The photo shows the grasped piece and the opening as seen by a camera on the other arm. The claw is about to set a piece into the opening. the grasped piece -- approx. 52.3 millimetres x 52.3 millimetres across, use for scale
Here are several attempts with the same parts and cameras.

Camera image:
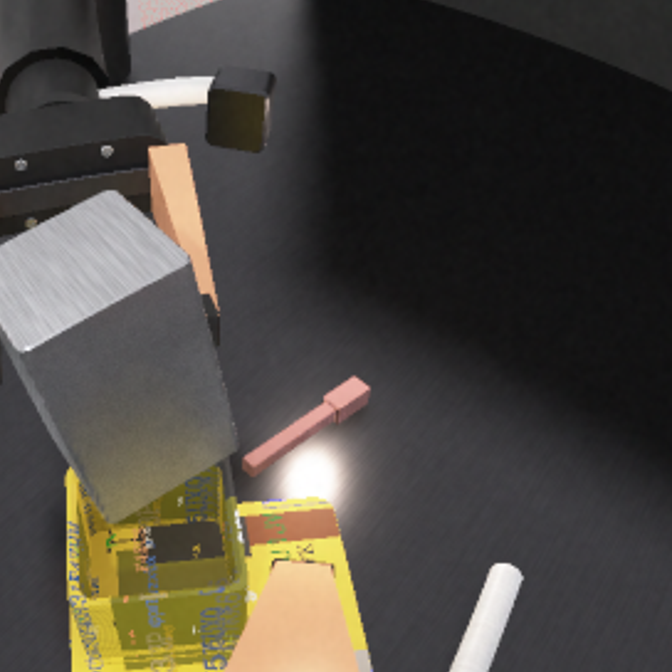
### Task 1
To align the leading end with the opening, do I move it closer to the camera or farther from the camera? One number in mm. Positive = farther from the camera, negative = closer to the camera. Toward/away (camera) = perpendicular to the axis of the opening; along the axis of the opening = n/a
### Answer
-15.8
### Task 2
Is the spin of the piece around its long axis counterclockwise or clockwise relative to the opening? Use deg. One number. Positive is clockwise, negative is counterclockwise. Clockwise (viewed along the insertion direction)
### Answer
-24
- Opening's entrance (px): (152, 524)
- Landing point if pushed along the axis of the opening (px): (148, 490)

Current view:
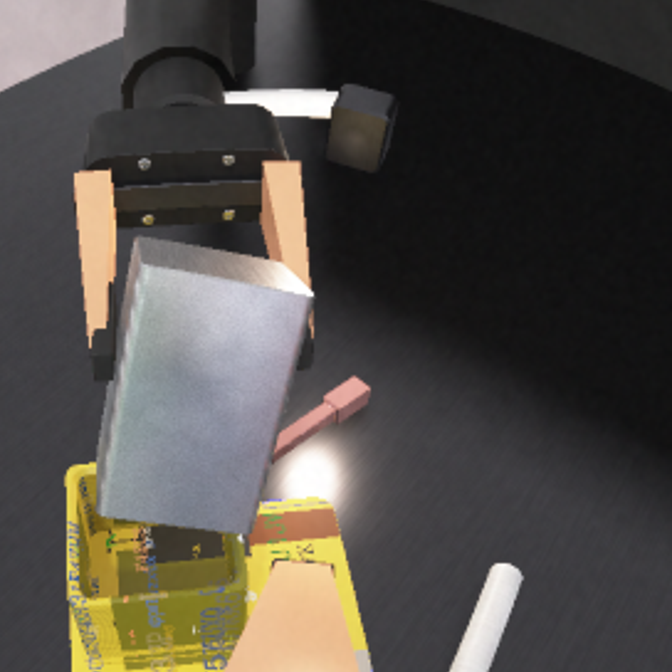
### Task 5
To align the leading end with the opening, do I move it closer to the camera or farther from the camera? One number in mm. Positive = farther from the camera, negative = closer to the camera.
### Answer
-0.1
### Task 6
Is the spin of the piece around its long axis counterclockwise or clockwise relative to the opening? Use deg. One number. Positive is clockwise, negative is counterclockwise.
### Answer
2
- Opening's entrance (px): (152, 524)
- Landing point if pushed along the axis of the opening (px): (172, 521)

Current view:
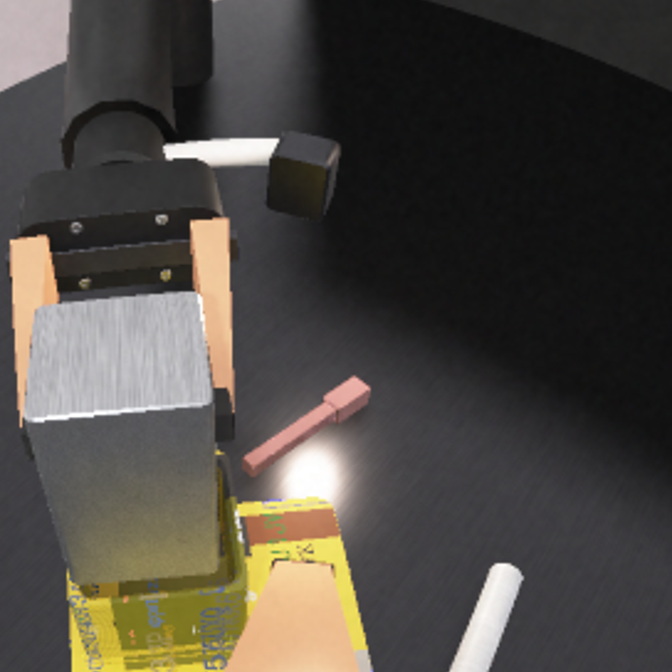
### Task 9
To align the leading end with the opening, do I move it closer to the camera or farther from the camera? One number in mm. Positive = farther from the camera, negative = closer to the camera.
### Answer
0.2
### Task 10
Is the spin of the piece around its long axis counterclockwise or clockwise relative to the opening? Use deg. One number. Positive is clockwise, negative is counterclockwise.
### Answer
1
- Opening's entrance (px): (152, 524)
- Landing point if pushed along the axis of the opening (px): (142, 525)

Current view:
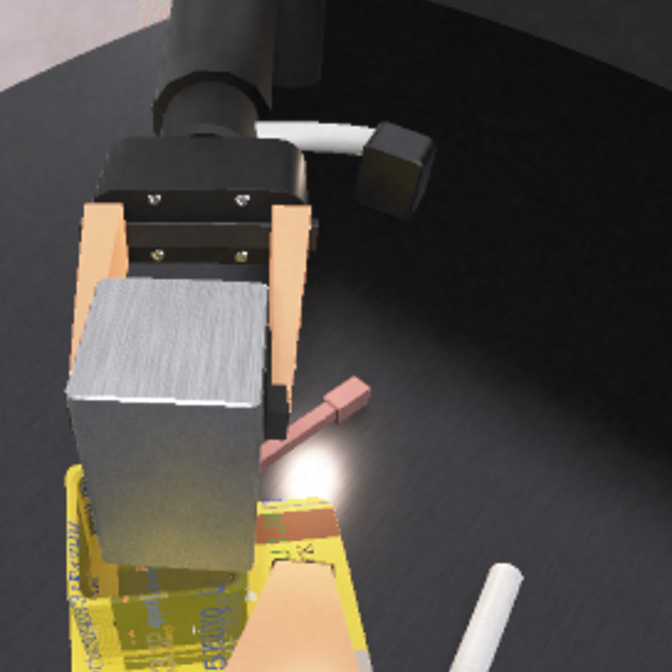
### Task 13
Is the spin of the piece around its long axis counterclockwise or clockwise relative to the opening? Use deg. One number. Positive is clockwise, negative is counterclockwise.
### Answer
11
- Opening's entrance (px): (152, 524)
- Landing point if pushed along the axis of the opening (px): (184, 523)

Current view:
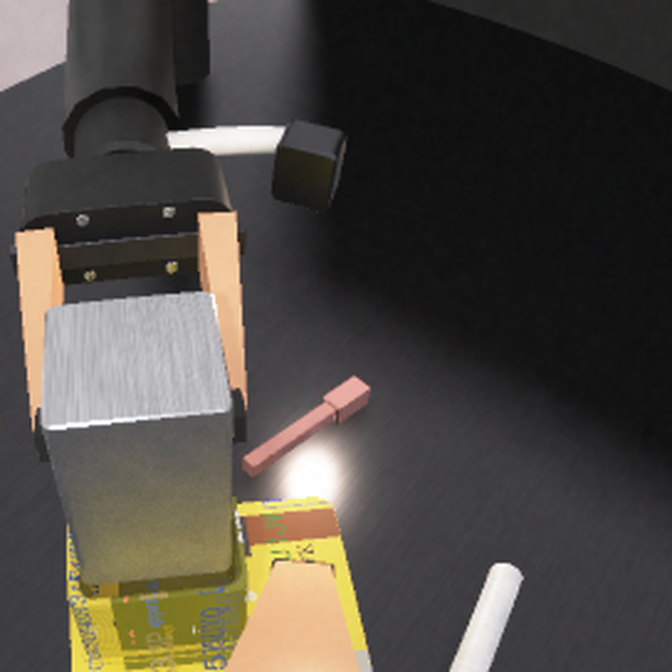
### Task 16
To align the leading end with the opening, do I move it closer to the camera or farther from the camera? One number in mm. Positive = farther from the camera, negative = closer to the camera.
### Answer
0.0
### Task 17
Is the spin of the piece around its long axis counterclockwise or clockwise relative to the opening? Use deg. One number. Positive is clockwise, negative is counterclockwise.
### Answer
0
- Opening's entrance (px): (152, 524)
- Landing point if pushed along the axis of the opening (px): (152, 524)

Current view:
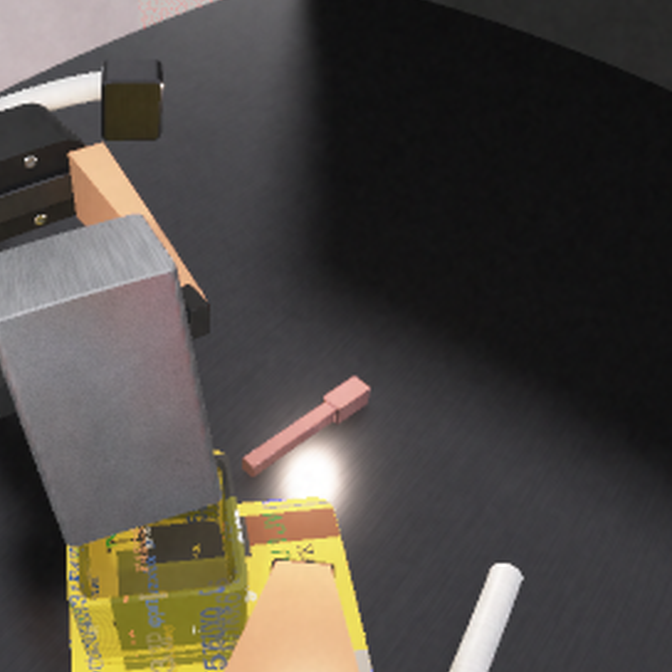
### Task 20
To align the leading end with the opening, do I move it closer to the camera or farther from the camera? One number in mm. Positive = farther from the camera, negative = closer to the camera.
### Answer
0.1
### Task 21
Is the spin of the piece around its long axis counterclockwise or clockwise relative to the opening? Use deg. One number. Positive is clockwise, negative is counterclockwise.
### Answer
-10
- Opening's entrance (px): (152, 524)
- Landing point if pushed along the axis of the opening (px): (138, 526)

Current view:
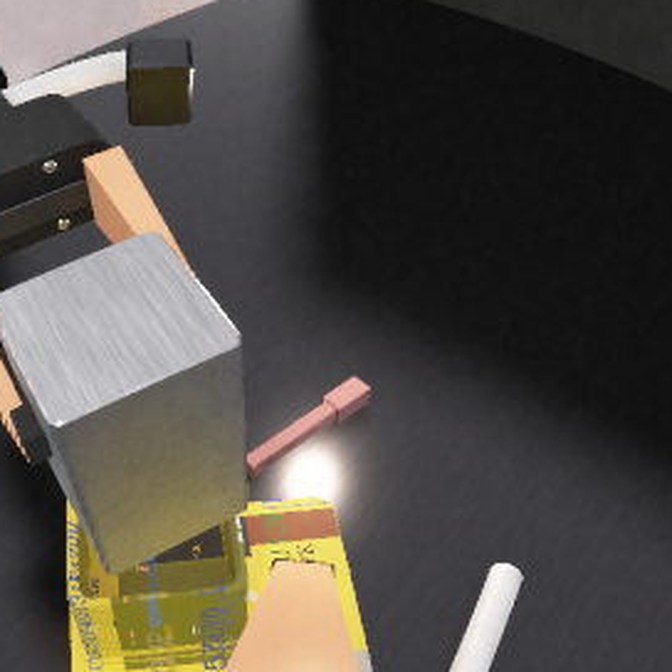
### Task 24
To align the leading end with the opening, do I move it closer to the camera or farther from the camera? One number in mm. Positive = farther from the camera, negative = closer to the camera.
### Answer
3.0
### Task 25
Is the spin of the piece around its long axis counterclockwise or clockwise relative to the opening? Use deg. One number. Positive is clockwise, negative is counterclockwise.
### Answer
-21
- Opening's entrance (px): (152, 524)
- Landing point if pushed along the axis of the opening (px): (152, 530)

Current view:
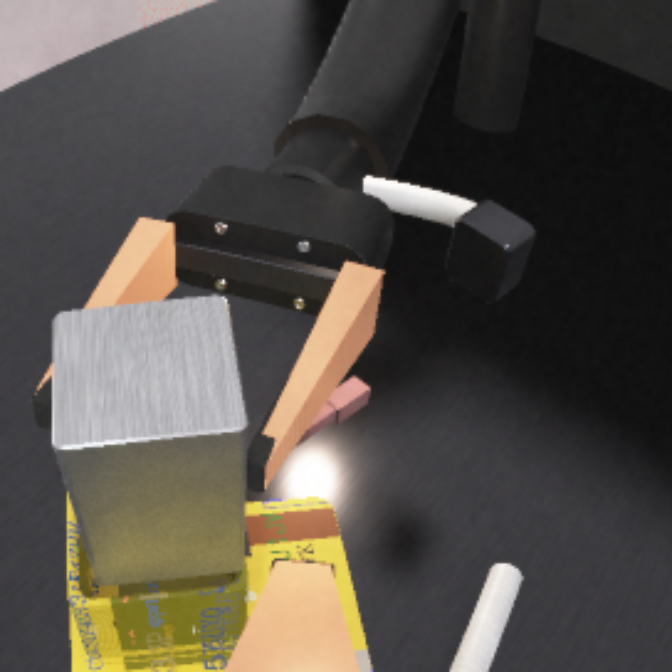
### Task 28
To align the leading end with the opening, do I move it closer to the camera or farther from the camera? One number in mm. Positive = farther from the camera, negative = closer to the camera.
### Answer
0.7
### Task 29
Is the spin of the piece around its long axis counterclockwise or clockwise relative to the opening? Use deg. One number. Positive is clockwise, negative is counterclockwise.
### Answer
0
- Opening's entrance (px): (152, 524)
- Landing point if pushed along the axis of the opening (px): (165, 524)
